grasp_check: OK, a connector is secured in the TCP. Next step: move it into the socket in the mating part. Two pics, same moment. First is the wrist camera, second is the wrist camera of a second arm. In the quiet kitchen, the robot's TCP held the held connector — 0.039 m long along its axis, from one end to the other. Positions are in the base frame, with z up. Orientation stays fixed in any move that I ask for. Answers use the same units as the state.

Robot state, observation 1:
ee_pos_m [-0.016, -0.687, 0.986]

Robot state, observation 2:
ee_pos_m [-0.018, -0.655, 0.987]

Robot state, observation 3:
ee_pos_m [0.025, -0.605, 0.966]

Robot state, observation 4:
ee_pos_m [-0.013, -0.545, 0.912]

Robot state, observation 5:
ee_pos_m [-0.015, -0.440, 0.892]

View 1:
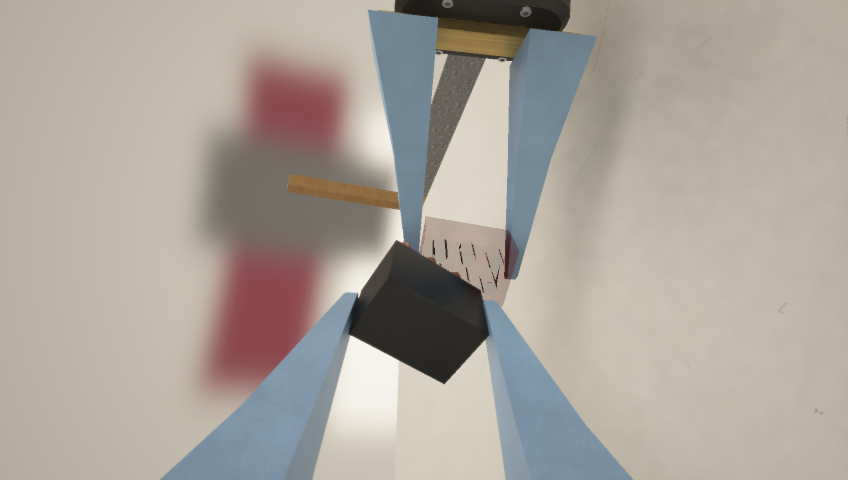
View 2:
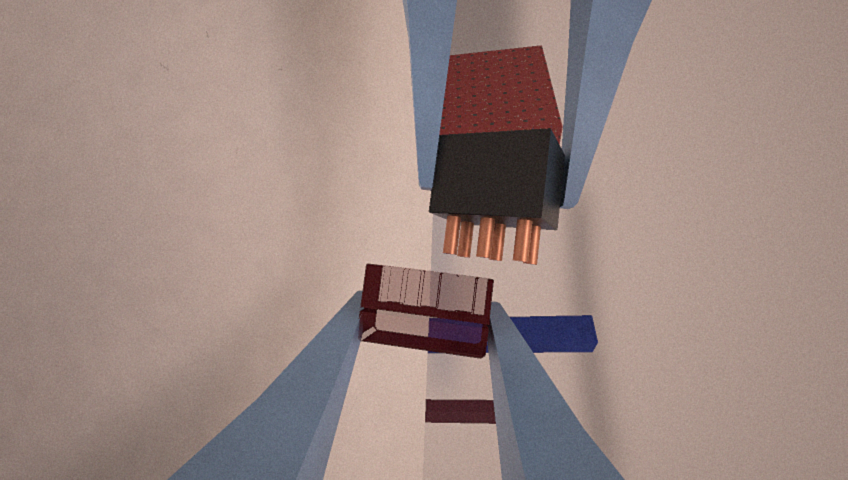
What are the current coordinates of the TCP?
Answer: [-0.015, -0.440, 0.892]
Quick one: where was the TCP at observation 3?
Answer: [0.025, -0.605, 0.966]
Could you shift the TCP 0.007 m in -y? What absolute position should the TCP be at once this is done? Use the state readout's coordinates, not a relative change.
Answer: [-0.015, -0.447, 0.892]
